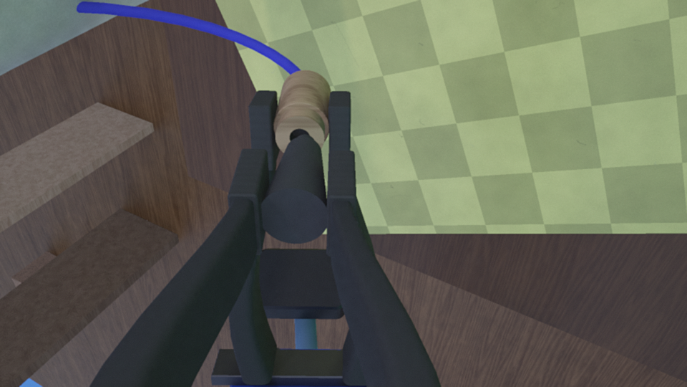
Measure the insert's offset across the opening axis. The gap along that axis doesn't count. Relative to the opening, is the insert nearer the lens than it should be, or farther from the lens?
Nearer

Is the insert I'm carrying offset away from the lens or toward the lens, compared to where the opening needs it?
It's offset toward the lens.

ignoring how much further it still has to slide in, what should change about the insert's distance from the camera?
make it farther

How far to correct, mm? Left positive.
2 mm
